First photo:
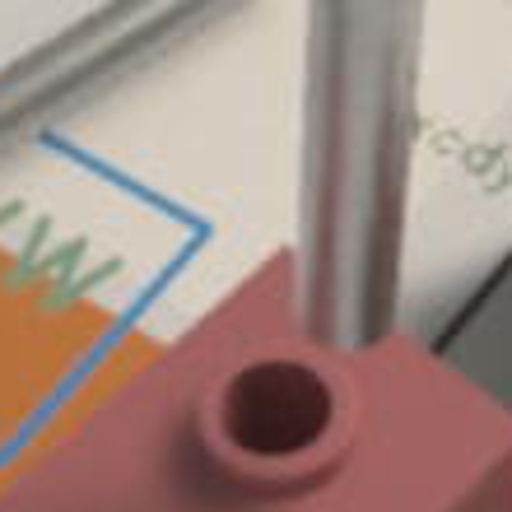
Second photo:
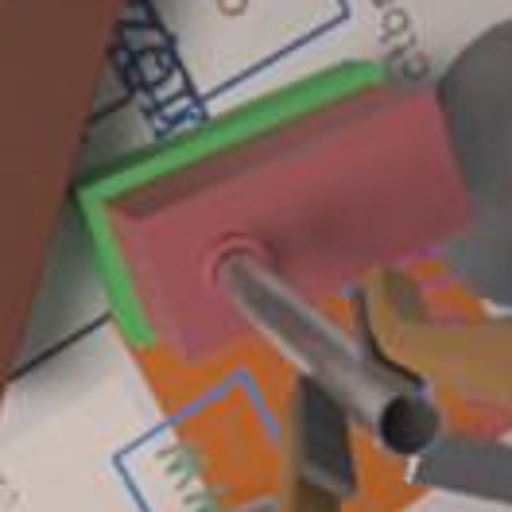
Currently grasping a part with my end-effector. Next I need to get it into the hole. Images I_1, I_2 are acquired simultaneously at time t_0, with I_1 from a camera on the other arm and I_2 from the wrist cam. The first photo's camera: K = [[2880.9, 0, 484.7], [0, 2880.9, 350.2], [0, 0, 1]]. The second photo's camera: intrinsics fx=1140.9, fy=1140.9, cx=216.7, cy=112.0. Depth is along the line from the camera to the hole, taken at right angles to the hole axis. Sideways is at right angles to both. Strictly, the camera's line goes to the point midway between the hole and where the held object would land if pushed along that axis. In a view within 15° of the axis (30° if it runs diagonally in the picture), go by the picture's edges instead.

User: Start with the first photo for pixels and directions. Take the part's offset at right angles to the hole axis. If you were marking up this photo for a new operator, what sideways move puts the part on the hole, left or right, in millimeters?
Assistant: Left, 8 mm
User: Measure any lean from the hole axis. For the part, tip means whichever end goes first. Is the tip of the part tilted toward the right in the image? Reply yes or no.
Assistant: no
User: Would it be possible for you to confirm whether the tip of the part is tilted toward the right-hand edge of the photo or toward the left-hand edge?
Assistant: It is tilted toward the left-hand edge.
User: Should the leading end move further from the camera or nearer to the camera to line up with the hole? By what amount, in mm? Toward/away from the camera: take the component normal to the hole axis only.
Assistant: Further, 2 mm
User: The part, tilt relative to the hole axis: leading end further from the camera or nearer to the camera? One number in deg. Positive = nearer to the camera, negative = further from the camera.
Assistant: +2
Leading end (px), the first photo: x=345, y=310
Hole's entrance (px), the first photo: x=275, y=407
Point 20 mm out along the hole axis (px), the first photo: x=258, y=299
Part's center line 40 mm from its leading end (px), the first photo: x=364, y=33
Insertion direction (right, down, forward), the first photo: [0.02, 0.54, 0.84]
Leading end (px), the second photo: x=239, y=274
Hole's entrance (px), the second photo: x=239, y=272
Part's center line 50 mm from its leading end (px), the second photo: x=316, y=341
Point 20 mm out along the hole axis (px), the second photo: x=274, y=293
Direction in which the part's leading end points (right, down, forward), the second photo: [-0.24, -0.09, 0.97]
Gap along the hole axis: 18 mm
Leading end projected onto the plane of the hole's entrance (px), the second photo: x=209, y=257
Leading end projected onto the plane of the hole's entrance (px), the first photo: x=356, y=409
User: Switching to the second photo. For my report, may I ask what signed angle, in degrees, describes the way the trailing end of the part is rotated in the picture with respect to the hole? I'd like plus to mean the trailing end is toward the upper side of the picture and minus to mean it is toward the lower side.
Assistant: -4°
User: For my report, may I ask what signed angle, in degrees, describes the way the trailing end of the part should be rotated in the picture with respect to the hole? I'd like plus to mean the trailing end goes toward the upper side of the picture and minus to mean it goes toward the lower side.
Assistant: +4°
